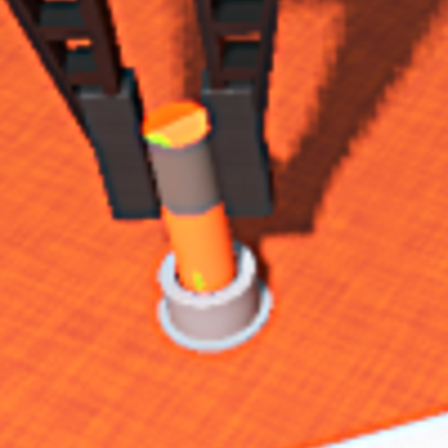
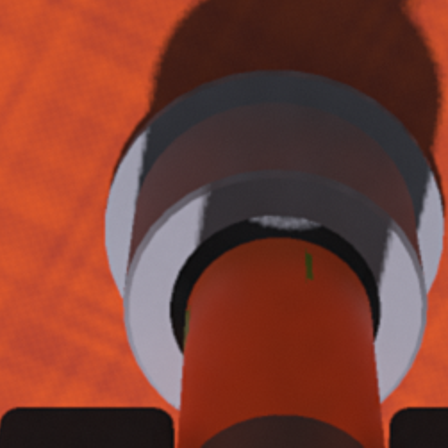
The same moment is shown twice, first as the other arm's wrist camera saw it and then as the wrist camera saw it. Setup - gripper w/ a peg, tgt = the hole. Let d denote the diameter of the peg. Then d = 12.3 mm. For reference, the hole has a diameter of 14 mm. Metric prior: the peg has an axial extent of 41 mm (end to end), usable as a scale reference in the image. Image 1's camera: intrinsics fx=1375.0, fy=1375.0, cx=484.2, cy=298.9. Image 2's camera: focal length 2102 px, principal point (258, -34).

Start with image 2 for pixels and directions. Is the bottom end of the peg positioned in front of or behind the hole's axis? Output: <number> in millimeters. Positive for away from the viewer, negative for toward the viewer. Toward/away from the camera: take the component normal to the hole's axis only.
+0.7

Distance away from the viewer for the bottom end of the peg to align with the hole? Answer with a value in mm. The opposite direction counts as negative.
-0.7

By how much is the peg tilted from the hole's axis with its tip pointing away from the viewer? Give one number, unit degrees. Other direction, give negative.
0
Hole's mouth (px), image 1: (207, 269)
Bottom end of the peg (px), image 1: (207, 270)
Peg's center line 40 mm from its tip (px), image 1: (177, 127)
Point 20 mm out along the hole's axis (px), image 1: (192, 201)
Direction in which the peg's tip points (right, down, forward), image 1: [0.00, 0.66, 0.75]
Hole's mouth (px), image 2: (275, 311)
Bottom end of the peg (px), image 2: (278, 321)
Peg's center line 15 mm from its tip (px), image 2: (280, 443)
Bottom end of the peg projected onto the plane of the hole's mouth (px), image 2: (278, 320)
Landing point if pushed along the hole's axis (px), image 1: (208, 271)
